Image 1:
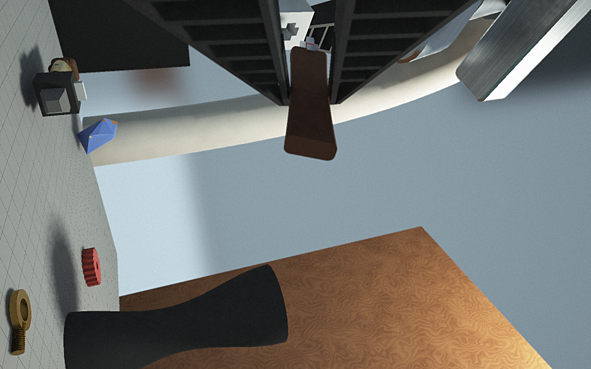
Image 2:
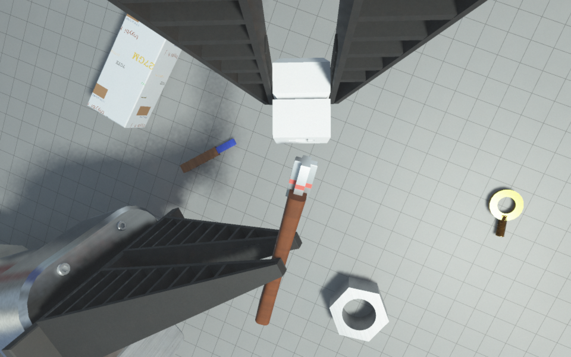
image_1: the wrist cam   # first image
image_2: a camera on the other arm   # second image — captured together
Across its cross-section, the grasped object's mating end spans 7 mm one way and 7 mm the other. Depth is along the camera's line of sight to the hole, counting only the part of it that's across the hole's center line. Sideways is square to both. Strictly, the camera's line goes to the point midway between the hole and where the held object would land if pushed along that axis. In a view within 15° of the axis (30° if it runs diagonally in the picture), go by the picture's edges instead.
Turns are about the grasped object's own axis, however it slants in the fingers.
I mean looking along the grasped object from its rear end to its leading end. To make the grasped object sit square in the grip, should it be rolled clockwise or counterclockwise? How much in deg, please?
15° counterclockwise
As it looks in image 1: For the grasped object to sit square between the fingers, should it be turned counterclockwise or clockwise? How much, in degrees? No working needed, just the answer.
15° counterclockwise
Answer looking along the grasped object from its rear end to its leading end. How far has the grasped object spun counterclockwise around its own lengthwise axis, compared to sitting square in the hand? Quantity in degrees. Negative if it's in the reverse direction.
-15
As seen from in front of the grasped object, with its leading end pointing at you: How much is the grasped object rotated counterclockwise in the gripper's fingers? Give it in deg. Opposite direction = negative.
15
